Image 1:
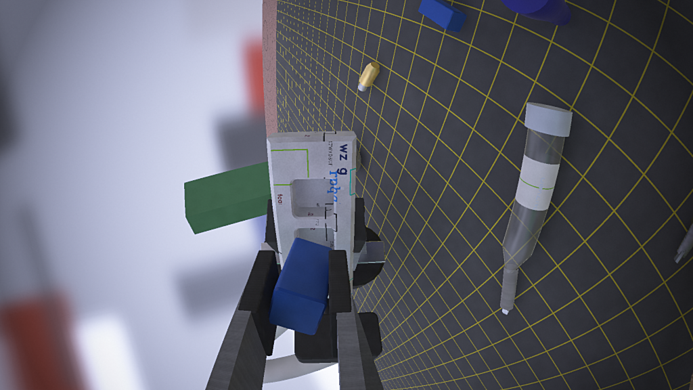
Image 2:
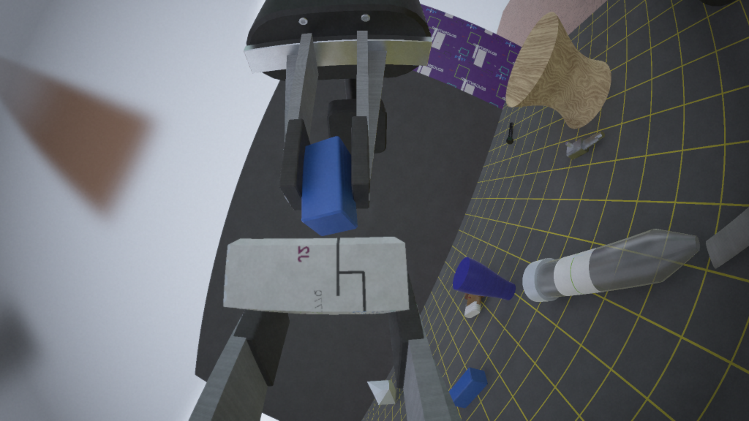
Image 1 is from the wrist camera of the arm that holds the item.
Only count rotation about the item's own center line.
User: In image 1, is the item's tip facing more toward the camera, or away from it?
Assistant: away
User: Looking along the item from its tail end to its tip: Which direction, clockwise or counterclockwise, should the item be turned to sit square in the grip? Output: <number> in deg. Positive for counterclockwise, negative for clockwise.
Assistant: +18.5
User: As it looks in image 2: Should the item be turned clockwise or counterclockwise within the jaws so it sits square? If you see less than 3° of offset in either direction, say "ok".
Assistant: clockwise
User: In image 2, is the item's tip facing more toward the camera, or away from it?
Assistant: toward
